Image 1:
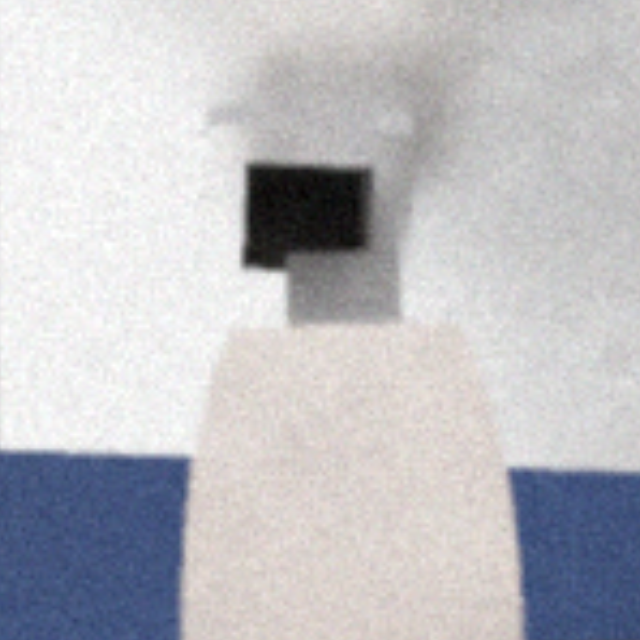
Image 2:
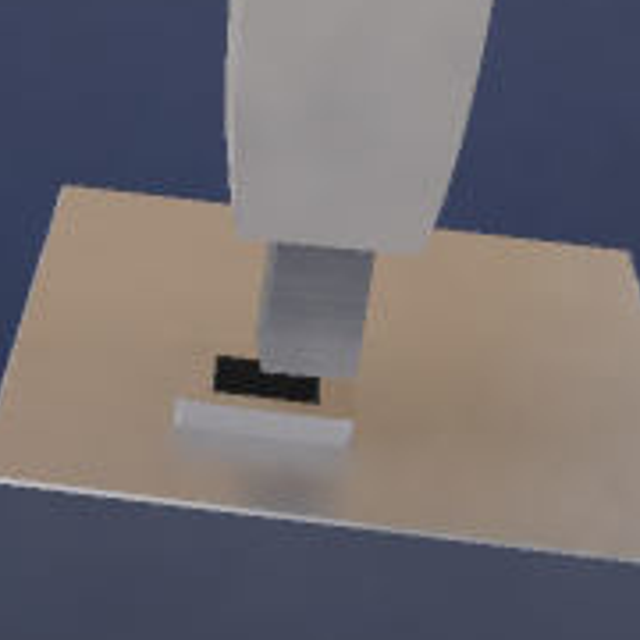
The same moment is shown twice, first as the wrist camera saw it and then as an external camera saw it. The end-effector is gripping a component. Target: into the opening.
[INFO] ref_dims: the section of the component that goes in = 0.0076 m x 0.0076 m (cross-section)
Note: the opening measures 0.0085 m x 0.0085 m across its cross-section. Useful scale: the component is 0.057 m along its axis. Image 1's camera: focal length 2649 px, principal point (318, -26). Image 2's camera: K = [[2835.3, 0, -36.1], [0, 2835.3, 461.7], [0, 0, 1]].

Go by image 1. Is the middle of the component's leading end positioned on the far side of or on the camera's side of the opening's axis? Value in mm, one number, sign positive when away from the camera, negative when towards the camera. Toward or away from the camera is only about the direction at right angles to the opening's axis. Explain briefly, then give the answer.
Image 1: leading end at (343, 297), opening at (306, 219)
Image 2: leading end at (304, 359), opening at (267, 379)
Let g be the gap along the axis, d the offset away from image 1's camera, and s the offset to the right in image 1
s ≈ 2.4 mm
In image 1 it looks 5.2 mm out along the axis: 0.54 g + 0.84 d - 0.01 s = 5.2
In image 2 it looks 1.9 mm out along the axis: 0.94 g - 0.35 d + 0.03 s = 1.9
Solving: g = 3.4 mm, d = 4.0 mm
Answer: 4.0
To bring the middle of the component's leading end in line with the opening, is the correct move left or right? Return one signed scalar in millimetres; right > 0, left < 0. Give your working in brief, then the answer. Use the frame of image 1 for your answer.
Leading end at (343, 297), opening at (306, 219)
Gap along the axis ≈ 3.5 mm
Pushed straight in, it lands at (342, 268)
Its miss has a component of 34.8 px right
Scale that way ≈ 14.58 px/mm
Offset = 34.8 / 14.58 = 2.4 mm
Answer: -2.4
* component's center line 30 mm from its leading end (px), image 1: (351, 596)
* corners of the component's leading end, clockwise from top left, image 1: (285, 251), (398, 248), (400, 342), (289, 345)
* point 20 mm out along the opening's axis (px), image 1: (308, 397)
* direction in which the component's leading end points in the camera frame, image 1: [-0.01, -0.46, 0.89]
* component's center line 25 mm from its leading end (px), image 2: (347, 56)
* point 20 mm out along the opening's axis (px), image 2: (299, 144)
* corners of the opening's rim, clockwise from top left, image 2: (217, 355), (319, 367), (318, 404), (213, 391)
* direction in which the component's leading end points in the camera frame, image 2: [-0.08, 0.92, 0.39]
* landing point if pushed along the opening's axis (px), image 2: (299, 400)
